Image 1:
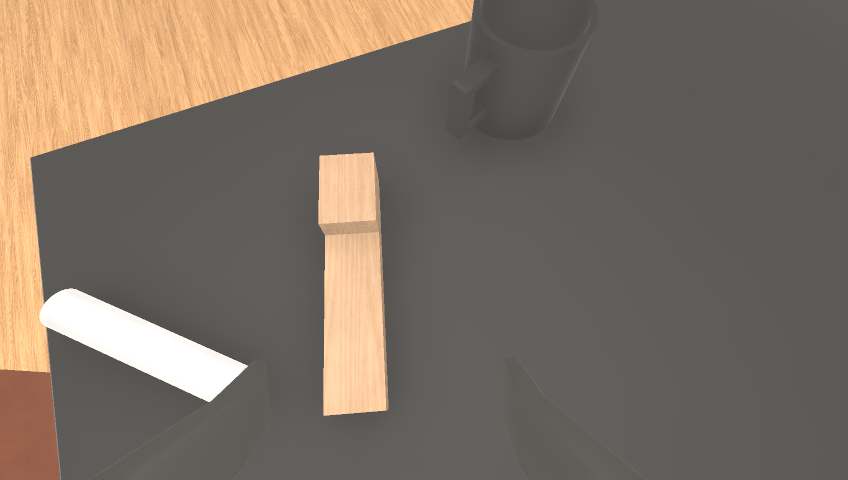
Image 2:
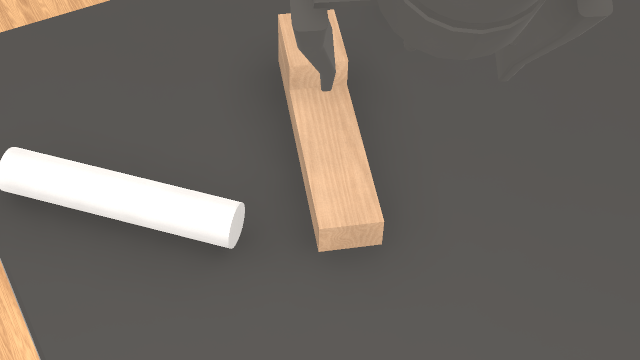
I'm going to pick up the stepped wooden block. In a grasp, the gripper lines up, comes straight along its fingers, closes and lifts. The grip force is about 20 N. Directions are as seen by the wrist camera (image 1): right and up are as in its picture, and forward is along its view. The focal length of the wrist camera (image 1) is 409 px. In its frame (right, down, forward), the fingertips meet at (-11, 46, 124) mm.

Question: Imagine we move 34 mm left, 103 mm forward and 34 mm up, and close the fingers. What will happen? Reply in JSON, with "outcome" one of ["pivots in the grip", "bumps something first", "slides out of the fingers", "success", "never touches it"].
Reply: {"outcome": "never touches it"}

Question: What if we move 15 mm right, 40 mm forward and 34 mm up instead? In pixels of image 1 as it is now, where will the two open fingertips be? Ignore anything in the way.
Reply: (343, 270) and (520, 268)

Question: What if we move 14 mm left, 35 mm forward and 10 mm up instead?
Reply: (266, 333) and (449, 330)

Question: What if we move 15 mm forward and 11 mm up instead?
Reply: (285, 343) and (494, 340)

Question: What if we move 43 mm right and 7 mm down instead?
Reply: (412, 415) and (645, 412)

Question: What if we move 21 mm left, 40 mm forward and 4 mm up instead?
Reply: (255, 344) and (432, 342)
